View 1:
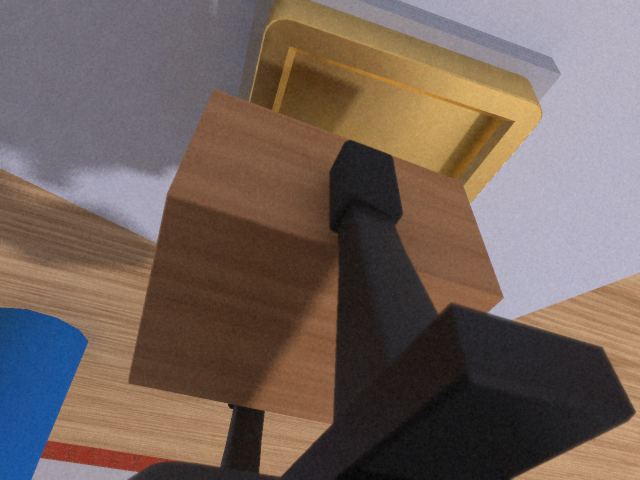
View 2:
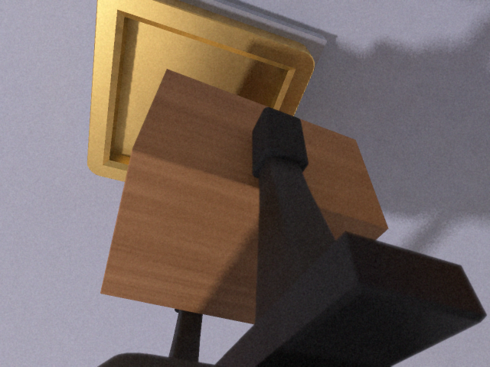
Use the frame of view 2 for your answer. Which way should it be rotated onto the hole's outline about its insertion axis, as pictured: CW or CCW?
CCW

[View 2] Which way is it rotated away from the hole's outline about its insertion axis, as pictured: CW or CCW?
CW

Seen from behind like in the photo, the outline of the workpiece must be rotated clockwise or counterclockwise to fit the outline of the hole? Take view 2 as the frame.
counterclockwise

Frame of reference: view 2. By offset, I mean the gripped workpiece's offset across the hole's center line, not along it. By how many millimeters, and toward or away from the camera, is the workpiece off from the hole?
3.4 mm away from the camera.

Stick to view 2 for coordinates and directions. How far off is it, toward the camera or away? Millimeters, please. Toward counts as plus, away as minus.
-3.4 mm

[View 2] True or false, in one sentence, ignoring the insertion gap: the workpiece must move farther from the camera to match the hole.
False, it must not move farther from the camera.

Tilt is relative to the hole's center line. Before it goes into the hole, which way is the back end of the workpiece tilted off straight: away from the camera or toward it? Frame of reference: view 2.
The back end is tilted 8° away from the camera.

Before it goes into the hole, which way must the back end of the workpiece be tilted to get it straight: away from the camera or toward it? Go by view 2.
The back end must be tilted 8° toward the camera.

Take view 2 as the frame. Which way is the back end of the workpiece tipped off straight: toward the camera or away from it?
The back end is tipped away from the camera.

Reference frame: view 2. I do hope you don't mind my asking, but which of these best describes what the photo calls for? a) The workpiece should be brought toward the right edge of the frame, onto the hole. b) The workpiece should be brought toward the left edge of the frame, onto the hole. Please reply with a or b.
b

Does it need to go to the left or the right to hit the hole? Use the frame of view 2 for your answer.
left

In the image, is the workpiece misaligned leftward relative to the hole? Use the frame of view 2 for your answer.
No
